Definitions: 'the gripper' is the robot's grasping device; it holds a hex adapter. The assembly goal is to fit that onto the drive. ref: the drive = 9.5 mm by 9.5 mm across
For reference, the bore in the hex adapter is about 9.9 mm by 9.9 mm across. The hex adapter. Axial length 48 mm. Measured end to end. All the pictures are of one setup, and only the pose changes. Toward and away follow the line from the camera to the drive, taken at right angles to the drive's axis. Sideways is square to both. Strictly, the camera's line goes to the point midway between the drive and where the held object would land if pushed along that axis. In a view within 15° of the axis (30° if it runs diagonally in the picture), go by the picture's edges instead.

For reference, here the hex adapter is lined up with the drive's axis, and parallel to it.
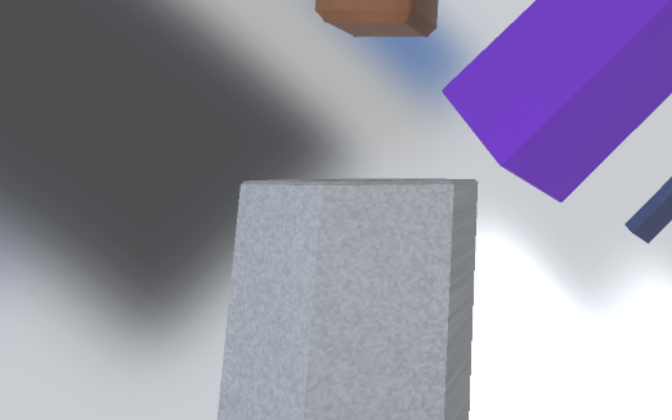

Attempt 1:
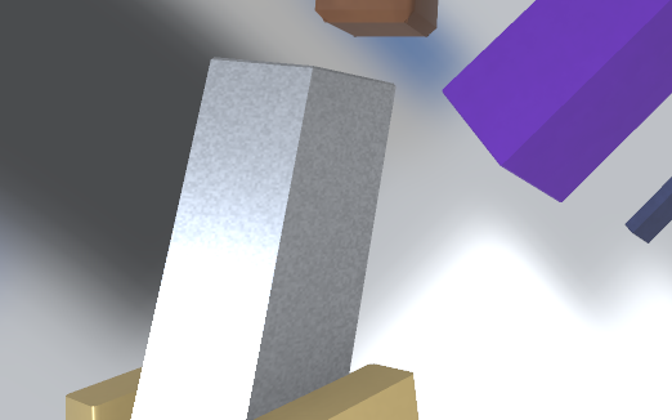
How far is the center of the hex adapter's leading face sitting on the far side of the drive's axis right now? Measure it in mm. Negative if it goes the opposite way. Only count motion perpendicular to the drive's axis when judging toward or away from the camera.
16.1
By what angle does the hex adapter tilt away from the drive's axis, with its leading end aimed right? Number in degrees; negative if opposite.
6
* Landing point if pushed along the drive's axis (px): (307, 50)

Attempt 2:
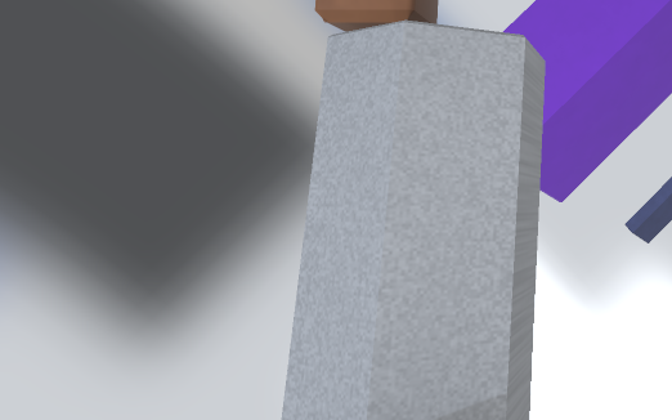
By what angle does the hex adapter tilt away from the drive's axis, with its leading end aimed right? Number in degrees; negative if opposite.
2
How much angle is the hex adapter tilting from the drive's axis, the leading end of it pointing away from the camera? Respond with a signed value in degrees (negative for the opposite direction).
3
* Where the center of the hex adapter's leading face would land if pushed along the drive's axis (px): (444, 31)

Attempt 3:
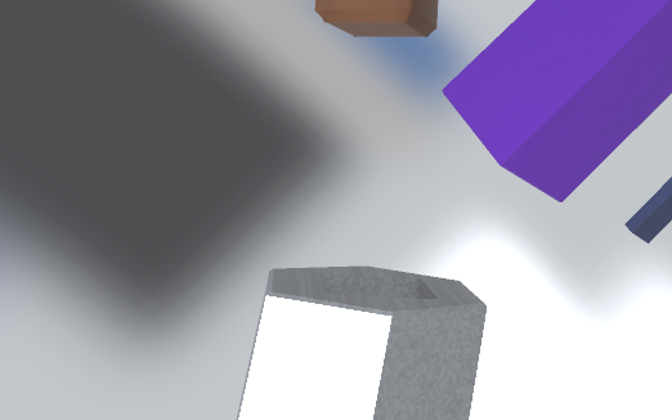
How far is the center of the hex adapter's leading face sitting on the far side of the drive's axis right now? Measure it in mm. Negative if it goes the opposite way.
0.8
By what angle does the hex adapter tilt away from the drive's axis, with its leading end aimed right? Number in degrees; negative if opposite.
7
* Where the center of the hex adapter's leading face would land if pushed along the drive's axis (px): (392, 32)

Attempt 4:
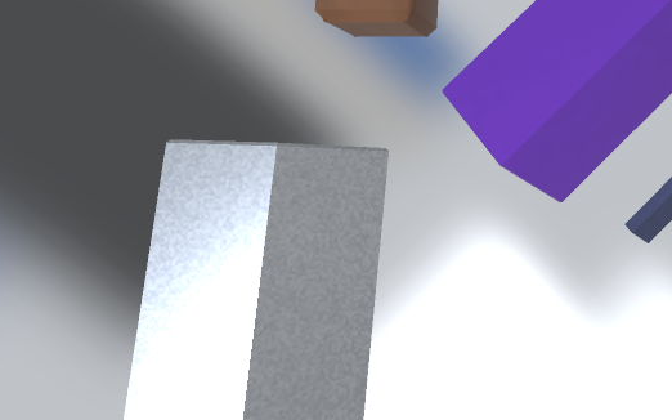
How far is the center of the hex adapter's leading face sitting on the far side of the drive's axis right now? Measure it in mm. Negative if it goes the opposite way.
5.6
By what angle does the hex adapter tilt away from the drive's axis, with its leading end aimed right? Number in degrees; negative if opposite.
2
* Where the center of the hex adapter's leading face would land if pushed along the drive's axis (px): (298, 34)

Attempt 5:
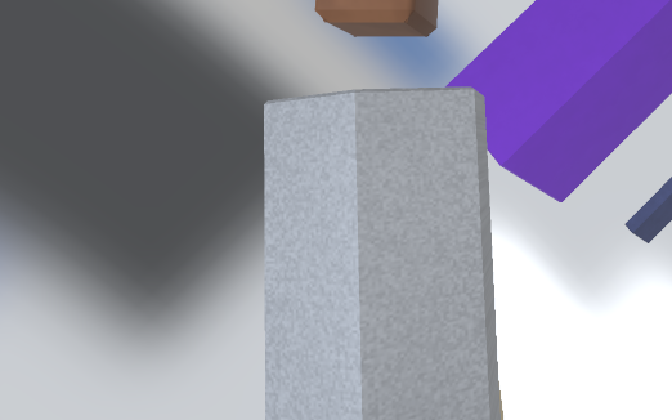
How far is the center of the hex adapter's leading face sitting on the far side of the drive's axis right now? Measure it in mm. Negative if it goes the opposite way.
1.1
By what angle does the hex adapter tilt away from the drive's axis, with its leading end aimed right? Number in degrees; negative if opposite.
-5
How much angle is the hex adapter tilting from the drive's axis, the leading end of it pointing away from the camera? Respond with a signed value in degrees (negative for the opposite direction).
-1
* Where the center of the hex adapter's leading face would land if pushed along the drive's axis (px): (388, 32)

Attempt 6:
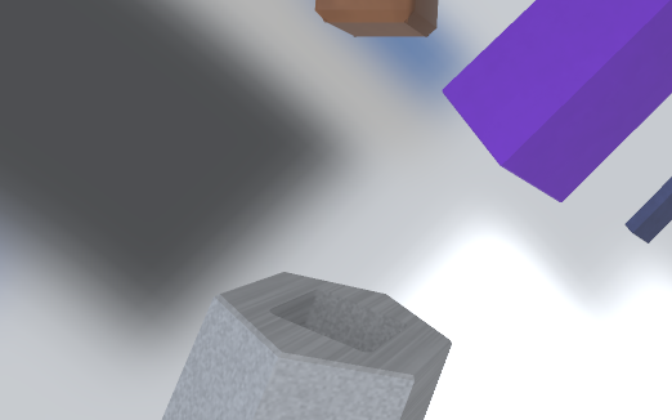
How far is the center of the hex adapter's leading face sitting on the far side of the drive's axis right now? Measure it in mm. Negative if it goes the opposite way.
-0.3
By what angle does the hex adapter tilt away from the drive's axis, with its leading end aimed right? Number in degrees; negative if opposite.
18
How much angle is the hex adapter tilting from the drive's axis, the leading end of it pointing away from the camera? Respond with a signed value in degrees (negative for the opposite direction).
-10
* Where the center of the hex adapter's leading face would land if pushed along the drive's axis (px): (362, 28)

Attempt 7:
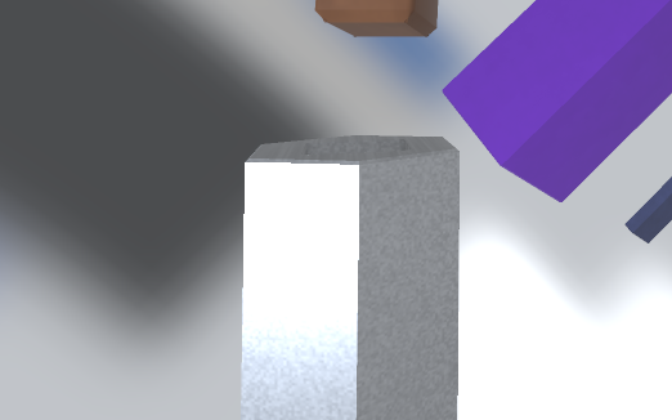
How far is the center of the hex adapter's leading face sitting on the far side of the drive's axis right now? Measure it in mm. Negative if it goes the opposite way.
3.6
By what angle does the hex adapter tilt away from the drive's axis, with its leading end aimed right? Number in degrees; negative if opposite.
-3
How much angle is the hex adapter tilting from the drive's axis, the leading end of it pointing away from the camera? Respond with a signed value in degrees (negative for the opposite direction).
-9
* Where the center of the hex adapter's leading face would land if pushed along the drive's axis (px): (364, 35)
